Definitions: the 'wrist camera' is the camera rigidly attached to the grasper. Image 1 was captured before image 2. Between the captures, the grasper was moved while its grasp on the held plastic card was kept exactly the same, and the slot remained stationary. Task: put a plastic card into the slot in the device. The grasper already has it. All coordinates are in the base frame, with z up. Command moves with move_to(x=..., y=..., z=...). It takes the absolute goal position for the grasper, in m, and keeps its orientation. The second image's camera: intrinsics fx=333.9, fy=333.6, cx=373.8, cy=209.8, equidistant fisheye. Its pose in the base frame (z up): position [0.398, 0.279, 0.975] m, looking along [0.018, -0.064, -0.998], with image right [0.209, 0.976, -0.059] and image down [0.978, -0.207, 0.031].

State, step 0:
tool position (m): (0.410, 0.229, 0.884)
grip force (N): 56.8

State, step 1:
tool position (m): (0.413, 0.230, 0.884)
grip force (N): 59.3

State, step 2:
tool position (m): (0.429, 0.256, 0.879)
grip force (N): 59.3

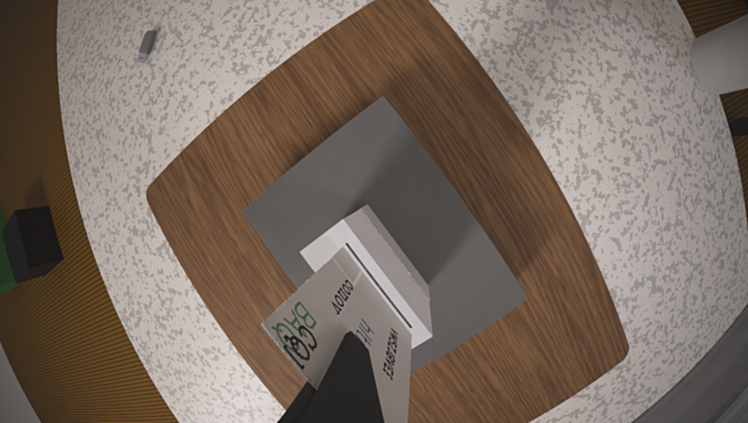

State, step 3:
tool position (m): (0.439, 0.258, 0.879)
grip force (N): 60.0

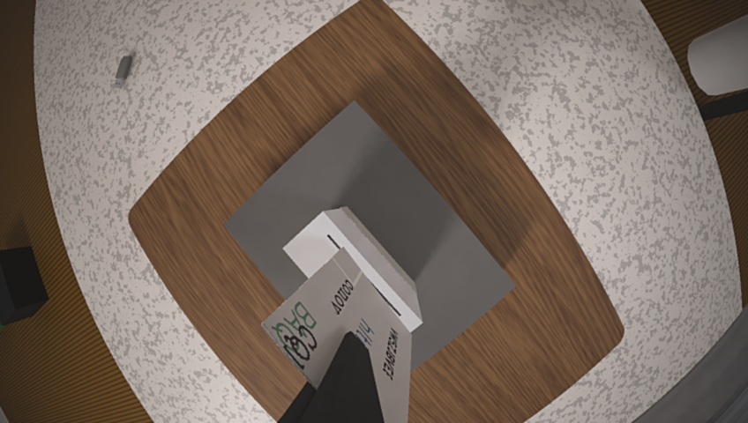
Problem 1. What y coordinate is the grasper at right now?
0.258 m
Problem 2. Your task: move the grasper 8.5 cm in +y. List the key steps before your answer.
Now at (0.439, 0.258, 0.879)
Move by (0.000, 0.085, 0.000)
x: 0.439 + 0.000 = 0.439
y: 0.258 + 0.085 = 0.343
z: 0.879 + 0.000 = 0.879
Final answer: move_to(x=0.439, y=0.343, z=0.879)
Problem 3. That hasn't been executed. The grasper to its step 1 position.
move_to(x=0.413, y=0.230, z=0.884)
